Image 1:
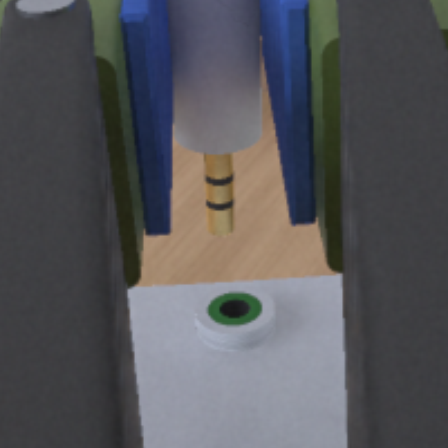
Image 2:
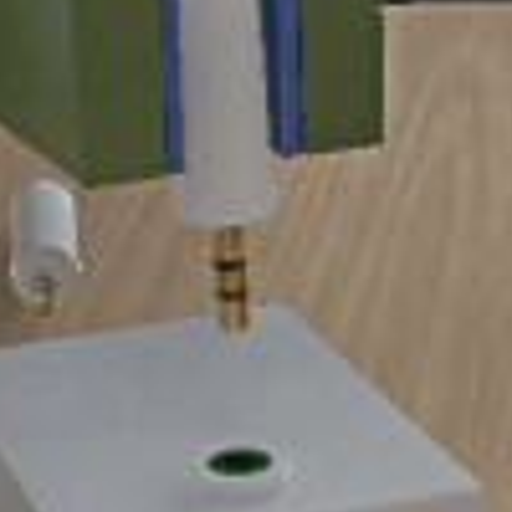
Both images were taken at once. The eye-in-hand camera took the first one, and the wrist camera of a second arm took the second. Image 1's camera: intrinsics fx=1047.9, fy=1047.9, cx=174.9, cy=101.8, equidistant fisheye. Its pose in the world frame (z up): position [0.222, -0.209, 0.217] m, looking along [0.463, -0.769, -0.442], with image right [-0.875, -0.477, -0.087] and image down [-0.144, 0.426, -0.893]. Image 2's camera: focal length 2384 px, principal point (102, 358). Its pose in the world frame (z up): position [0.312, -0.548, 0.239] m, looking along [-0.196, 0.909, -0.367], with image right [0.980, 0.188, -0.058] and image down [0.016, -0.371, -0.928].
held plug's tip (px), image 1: (220, 231)
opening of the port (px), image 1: (234, 308)
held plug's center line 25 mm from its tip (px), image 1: (215, 47)
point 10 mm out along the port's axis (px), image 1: (230, 248)
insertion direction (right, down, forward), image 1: [0.09, 0.89, 0.44]
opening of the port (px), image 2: (239, 462)
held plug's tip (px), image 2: (235, 330)
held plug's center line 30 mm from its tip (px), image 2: (214, 66)
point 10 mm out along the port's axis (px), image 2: (236, 378)
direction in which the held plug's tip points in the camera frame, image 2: [0.10, 0.92, 0.38]
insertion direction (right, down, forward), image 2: [0.06, 0.93, 0.37]
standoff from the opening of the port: 15 mm
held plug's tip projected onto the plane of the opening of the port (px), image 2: (240, 451)
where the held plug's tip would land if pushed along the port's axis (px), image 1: (227, 321)
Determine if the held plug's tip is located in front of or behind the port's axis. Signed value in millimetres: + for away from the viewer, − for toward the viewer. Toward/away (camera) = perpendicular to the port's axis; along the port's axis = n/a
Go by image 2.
+3
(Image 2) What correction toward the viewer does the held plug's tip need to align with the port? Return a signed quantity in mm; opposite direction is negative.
+3
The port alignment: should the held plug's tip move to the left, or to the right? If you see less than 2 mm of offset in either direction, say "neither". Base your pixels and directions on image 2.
neither
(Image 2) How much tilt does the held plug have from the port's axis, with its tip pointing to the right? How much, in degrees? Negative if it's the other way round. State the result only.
+2.1
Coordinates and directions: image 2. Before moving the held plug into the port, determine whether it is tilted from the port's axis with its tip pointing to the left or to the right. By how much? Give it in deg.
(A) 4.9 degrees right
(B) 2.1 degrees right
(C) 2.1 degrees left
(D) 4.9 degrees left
B
